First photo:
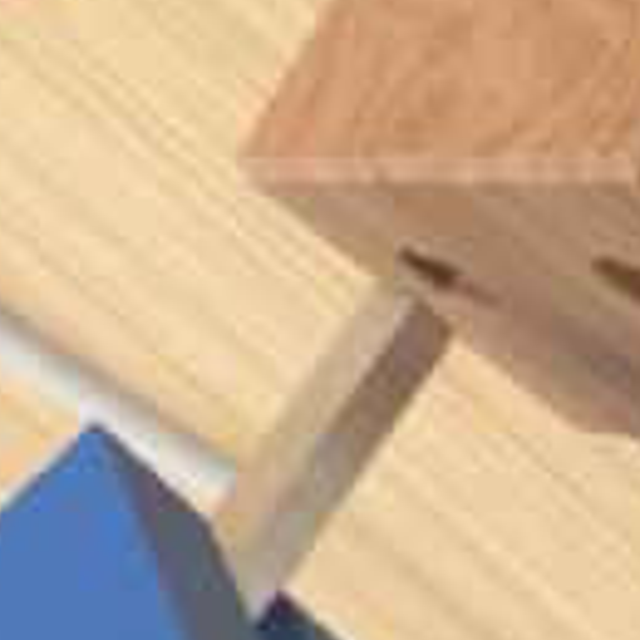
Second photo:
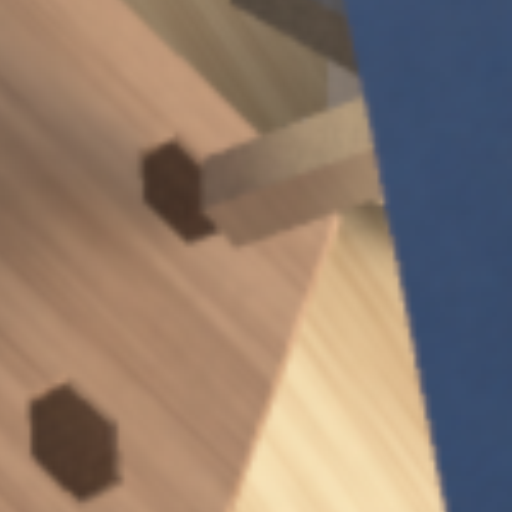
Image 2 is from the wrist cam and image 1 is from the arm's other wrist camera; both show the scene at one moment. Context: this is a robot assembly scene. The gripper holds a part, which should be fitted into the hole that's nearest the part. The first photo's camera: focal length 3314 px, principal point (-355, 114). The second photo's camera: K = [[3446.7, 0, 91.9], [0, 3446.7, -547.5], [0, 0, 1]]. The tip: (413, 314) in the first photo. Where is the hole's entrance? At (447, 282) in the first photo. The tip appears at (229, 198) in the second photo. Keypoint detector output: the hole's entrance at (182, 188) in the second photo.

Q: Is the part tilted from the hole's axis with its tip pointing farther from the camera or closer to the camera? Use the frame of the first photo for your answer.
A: Farther
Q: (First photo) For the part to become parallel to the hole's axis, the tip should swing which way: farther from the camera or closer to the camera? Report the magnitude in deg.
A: 7 degrees closer
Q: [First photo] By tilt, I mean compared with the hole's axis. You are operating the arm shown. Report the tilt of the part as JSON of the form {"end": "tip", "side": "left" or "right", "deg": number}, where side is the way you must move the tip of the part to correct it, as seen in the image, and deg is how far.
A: {"end": "tip", "side": "left", "deg": 4}
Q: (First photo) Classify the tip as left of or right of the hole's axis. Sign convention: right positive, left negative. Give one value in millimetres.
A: -0.6
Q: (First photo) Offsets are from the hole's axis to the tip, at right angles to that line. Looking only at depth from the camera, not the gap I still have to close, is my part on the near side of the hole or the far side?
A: It's on the near side.
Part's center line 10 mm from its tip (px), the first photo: (297, 478)
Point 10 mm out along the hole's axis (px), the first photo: (342, 458)
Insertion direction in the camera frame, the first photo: [0.54, -0.82, 0.18]
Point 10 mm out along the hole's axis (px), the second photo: (326, 100)
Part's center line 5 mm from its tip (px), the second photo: (308, 170)
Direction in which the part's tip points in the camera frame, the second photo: [-0.71, 0.39, 0.59]
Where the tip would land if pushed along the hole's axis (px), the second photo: (193, 220)
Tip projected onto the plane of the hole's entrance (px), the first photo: (440, 268)
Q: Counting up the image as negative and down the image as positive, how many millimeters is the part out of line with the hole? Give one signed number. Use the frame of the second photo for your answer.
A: +1.6 mm
